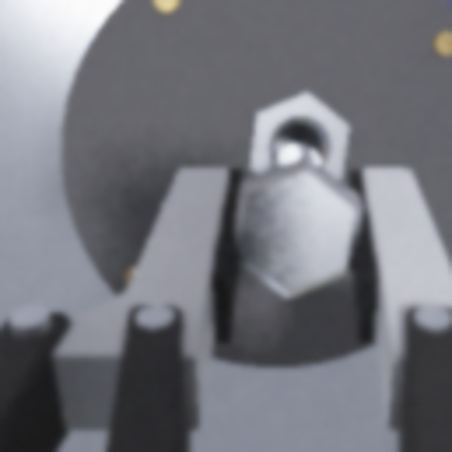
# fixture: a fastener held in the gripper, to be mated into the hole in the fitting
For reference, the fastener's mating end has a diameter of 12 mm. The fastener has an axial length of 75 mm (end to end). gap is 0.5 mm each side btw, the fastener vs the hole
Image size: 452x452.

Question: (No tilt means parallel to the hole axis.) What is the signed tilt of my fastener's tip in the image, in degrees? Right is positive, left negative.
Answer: 9.7°
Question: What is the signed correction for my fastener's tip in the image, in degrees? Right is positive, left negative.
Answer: -9.7°
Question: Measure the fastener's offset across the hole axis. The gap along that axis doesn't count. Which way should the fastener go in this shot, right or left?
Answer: It should go right.
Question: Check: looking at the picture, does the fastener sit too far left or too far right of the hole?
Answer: Too far left
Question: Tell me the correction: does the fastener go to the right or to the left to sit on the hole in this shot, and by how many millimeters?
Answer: To the right, 4.1 millimeters
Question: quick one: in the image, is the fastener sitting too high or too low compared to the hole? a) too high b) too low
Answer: b
